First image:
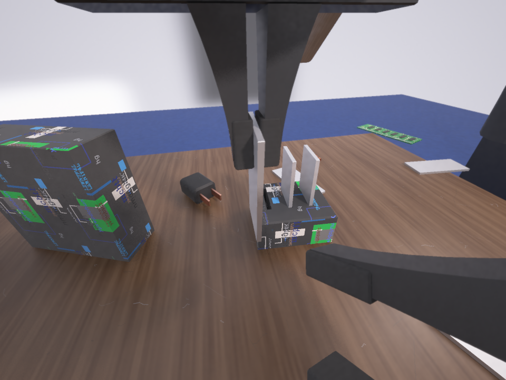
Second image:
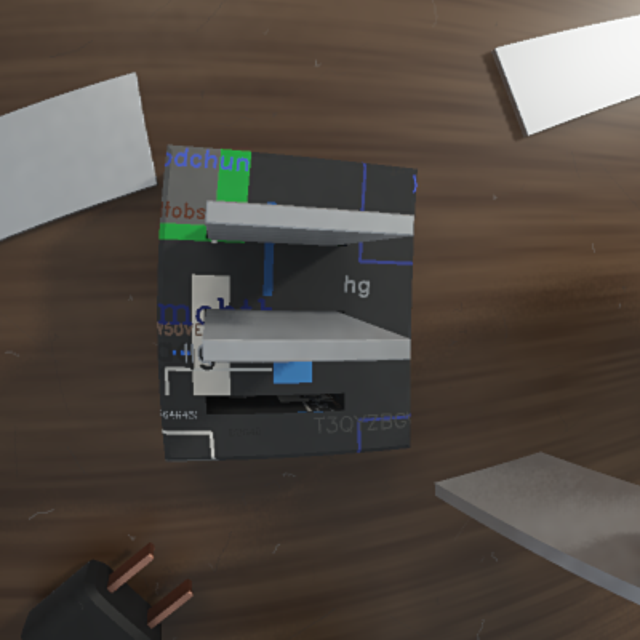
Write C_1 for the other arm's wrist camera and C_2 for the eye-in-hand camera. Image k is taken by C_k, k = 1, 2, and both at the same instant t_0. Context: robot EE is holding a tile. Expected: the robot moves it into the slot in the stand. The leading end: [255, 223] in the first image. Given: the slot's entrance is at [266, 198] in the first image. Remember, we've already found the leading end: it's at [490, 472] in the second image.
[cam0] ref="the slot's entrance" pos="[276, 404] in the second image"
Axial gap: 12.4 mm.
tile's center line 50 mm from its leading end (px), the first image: [255, 153]
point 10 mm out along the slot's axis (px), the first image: [266, 188]
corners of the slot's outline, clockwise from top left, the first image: [261, 189], [266, 188], [271, 209], [267, 209]
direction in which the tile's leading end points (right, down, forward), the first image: [0.00, 0.74, 0.67]
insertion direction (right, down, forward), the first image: [0.02, 0.83, 0.55]
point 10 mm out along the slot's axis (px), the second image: [283, 418]
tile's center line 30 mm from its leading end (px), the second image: [604, 522]
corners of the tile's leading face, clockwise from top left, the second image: [434, 482], [540, 451], [540, 463], [434, 495]
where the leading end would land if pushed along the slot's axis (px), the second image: [463, 454]
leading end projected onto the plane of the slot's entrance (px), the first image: [255, 237]
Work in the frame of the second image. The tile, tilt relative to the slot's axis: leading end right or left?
left
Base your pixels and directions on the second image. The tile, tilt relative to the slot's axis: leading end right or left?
left
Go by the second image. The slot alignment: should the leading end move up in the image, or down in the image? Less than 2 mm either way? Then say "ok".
up
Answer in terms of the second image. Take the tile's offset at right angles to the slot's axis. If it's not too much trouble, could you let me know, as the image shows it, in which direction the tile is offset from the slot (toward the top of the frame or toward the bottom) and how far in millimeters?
Toward the bottom of the frame, 15 mm
